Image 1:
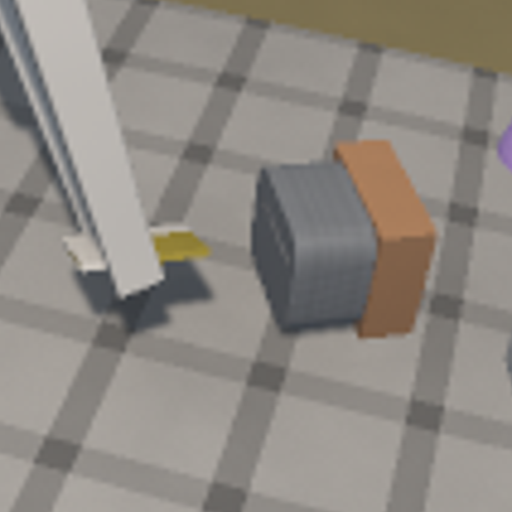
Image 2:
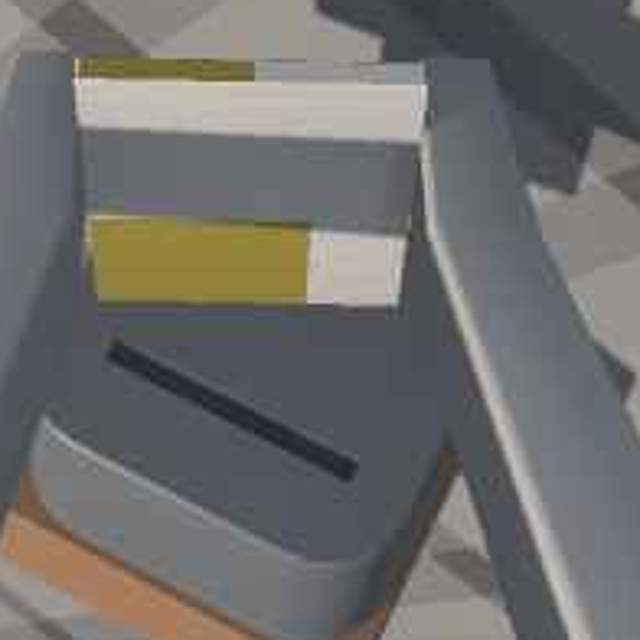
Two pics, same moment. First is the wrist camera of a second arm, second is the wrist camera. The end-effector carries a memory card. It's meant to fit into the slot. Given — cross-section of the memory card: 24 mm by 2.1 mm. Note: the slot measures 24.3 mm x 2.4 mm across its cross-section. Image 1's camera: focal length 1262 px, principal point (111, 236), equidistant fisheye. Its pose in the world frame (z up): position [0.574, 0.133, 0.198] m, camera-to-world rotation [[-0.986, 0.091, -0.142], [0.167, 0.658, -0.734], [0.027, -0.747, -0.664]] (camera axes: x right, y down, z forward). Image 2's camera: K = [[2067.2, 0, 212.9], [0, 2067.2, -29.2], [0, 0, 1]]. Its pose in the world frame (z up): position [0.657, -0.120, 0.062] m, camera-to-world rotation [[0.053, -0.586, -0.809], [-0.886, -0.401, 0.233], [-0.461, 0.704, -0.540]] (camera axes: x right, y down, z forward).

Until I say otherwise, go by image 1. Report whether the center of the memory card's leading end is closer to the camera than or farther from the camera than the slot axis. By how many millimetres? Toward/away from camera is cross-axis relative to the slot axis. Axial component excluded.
0.4 mm farther
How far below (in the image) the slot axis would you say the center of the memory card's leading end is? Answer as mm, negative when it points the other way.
1.0
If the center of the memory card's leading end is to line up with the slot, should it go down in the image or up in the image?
Up
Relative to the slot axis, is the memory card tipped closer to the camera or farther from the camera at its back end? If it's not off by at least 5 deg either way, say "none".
none
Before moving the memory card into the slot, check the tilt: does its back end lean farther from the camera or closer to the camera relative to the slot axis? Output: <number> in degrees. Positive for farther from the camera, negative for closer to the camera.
-3
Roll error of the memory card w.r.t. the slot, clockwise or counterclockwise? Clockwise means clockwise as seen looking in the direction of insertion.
Counterclockwise
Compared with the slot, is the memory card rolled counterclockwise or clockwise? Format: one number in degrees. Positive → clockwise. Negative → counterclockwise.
-26
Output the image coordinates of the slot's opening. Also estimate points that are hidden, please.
(274, 227)
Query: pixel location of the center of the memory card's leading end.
(196, 239)
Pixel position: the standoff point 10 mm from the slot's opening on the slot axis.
(236, 231)
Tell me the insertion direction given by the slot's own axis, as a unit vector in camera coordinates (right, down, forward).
[0.99, -0.09, 0.14]
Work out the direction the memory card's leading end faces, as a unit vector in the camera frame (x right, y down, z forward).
[0.97, -0.11, 0.20]
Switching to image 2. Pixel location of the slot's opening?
(231, 408)
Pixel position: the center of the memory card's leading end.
(247, 291)
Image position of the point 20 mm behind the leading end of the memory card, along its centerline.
(249, 162)
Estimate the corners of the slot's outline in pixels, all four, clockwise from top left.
(116, 336), (361, 460), (349, 483), (103, 358)
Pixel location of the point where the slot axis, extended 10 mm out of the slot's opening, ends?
(238, 359)
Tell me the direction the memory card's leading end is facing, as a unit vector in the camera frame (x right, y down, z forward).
[0.00, 0.59, 0.81]
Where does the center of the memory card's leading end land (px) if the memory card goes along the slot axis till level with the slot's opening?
(232, 397)
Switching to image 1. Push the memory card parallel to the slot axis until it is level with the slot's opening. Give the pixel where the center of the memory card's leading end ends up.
(274, 231)
